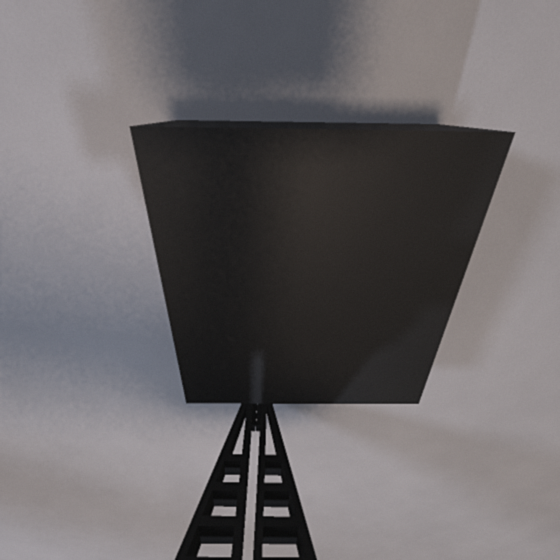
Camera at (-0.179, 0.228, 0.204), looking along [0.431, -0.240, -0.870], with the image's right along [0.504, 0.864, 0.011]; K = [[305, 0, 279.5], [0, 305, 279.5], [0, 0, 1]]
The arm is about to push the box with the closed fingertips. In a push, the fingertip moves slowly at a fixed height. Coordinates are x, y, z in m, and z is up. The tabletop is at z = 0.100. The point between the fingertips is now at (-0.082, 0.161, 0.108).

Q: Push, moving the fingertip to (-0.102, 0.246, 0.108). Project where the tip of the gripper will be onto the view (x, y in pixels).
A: (426, 288)

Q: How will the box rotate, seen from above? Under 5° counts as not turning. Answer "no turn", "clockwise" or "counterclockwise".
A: counterclockwise

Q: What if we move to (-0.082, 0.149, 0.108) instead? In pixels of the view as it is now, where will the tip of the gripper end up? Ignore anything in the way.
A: (235, 408)

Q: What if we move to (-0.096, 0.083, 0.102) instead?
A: (117, 427)

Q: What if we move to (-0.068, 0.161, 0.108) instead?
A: (273, 417)

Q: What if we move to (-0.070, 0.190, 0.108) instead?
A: (325, 393)

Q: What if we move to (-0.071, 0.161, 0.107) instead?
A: (270, 411)
